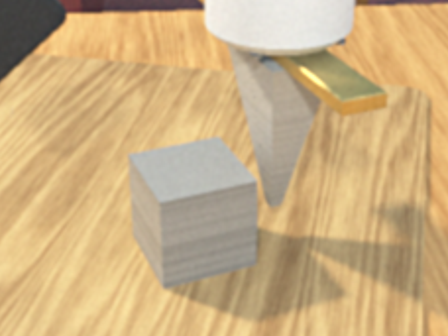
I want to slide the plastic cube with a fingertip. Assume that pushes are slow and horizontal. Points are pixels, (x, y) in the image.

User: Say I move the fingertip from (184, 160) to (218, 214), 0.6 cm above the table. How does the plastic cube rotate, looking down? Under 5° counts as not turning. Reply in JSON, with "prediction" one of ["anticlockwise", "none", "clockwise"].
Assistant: {"prediction": "clockwise"}
